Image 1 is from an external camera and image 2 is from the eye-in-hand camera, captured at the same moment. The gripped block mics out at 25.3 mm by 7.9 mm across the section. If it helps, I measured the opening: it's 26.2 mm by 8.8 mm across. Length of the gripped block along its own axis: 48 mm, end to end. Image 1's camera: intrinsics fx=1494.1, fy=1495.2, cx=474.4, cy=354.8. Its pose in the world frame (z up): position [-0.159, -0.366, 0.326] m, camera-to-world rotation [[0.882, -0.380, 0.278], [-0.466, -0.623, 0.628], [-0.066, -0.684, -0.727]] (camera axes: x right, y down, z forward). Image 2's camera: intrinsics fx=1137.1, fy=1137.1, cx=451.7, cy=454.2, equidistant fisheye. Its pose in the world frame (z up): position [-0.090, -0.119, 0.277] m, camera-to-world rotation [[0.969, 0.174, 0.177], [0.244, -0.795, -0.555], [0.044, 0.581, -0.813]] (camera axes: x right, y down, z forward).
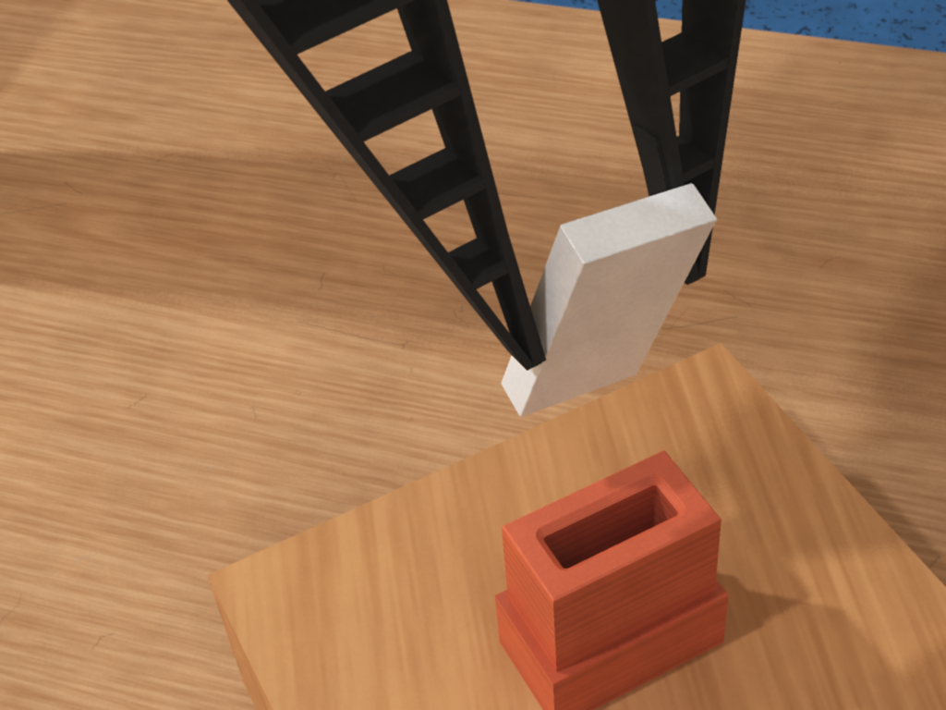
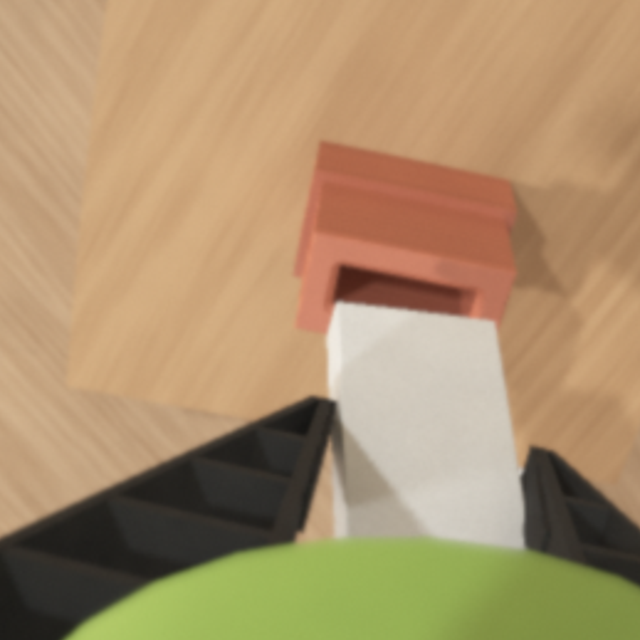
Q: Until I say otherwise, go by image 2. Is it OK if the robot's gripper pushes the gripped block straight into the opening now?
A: No. Swing the gripped block's rear end 3° left and 18° toward the camera, pivoting on its tip. Shift the gripped block 1.1 mm left and 11.8 mm away from the camera. Then guide it straight in.
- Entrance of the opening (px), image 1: (611, 521)
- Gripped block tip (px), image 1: (569, 378)
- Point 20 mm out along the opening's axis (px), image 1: (611, 456)
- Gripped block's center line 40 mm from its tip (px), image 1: (626, 252)
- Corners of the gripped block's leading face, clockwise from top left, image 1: (500, 382), (616, 341), (637, 374), (520, 417)
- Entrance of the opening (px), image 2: (404, 301)
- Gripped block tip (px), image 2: (411, 328)
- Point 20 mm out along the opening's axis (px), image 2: (404, 356)
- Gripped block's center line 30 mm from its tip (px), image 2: (426, 484)
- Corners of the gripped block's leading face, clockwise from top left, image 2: (336, 301), (495, 320), (481, 354), (327, 336)
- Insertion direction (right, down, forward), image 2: [-0.04, -0.58, 0.81]
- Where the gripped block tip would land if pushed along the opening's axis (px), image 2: (409, 243)
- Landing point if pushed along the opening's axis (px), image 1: (572, 484)
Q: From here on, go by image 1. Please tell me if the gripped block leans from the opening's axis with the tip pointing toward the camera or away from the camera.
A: Away
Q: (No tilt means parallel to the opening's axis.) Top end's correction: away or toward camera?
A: away
